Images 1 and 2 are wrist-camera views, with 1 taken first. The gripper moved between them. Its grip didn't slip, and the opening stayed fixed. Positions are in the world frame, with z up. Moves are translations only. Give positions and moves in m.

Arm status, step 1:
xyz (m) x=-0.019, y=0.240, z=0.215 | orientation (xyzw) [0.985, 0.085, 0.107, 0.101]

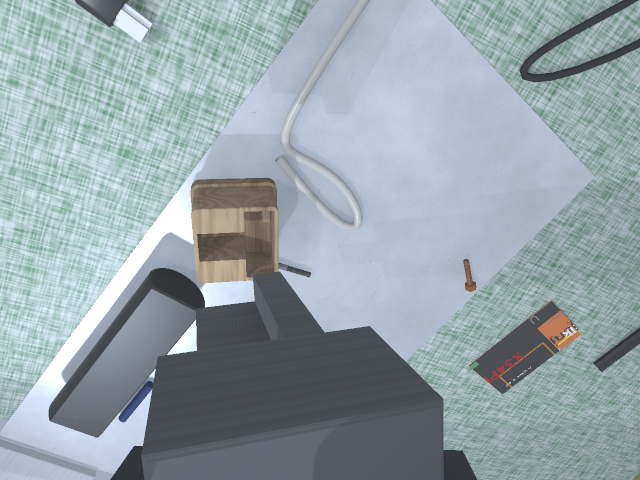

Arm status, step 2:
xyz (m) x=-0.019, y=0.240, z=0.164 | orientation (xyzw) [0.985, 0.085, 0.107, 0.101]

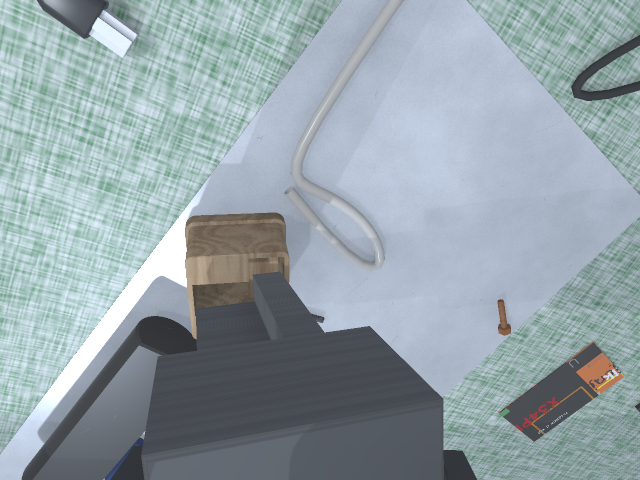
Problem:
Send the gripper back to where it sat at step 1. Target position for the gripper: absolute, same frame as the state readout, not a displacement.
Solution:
x=-0.019, y=0.240, z=0.215

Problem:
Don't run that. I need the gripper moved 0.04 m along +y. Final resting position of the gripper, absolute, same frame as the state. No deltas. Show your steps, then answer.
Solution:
Now at x=-0.019, y=0.240, z=0.164
Move by x=0.000, y=0.040, z=0.000
x: -0.019 + 0.000 = -0.019
y: 0.240 + 0.040 = 0.280
z: 0.164 + 0.000 = 0.164
So: x=-0.019, y=0.280, z=0.164

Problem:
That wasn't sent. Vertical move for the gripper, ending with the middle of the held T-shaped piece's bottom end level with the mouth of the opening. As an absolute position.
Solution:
x=-0.019, y=0.240, z=0.150
